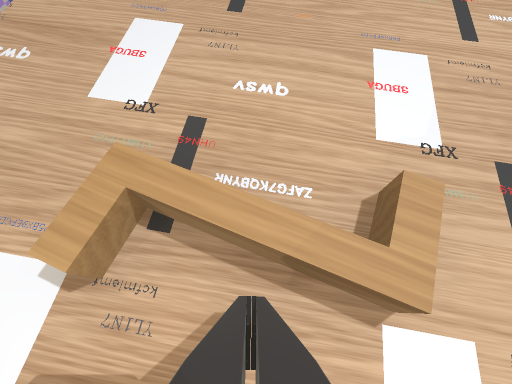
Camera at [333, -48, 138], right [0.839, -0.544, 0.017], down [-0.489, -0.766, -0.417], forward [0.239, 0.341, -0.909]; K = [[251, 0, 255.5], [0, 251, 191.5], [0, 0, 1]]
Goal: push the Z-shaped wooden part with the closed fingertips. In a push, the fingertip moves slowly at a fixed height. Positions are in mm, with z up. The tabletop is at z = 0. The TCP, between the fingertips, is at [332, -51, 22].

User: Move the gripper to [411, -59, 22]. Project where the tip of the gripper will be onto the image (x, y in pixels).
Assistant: [400, 231]

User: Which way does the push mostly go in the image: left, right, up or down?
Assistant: right

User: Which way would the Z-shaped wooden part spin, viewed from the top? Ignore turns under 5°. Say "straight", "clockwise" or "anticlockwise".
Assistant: anticlockwise

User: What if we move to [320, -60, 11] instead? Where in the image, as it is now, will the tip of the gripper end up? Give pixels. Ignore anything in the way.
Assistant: [239, 352]
